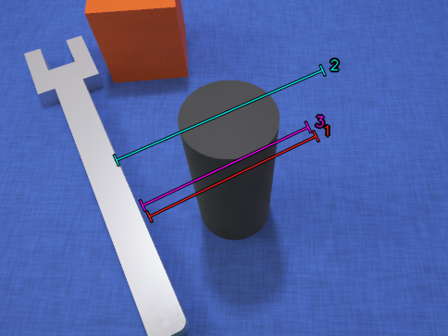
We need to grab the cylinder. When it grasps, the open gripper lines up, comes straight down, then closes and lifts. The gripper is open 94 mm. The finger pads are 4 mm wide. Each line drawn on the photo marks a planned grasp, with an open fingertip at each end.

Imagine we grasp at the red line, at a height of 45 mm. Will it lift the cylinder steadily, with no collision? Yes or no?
Yes
